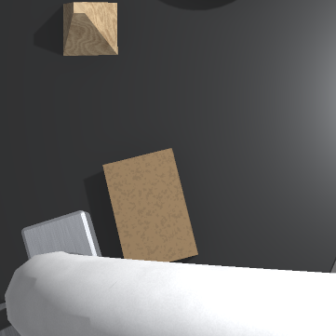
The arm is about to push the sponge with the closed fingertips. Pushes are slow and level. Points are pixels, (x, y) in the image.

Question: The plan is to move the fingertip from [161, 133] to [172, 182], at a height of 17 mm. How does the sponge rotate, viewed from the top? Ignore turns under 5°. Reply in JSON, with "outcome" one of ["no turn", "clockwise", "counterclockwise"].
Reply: {"outcome": "clockwise"}
